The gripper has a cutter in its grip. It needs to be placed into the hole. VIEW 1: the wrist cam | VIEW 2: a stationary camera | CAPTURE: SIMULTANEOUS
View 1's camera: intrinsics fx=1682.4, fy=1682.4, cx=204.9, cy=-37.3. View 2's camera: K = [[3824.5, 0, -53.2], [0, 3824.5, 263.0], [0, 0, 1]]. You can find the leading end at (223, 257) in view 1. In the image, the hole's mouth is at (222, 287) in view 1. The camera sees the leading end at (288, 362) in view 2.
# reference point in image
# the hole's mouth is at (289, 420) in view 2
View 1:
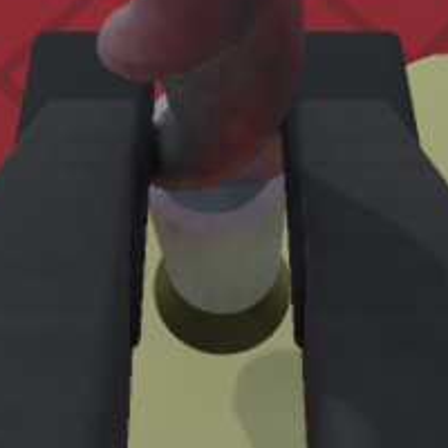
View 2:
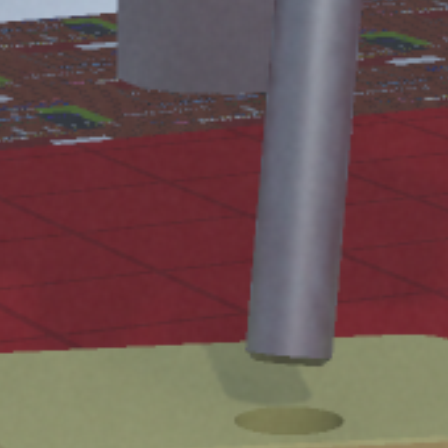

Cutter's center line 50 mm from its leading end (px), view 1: (214, 165)
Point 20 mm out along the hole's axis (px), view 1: (223, 223)
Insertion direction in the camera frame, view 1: [0.01, 0.50, 0.87]
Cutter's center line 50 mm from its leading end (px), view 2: (317, 15)
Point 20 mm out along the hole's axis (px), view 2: (289, 286)
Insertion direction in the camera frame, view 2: [0.02, 0.98, 0.22]
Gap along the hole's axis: 9 mm
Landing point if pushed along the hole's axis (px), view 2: (288, 421)
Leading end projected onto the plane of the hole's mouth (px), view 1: (222, 284)
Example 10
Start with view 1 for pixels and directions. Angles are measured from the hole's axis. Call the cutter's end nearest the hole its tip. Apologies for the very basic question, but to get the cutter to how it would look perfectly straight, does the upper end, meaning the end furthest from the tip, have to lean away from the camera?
Yes
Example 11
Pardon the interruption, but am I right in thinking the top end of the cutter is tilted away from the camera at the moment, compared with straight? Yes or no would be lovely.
No
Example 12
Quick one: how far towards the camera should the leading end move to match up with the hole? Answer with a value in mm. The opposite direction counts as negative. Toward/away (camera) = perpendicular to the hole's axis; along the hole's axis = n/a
0
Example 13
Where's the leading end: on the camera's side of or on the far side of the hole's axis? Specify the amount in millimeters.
0 mm
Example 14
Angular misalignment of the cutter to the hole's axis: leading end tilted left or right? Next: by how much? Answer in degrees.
Right, 1°
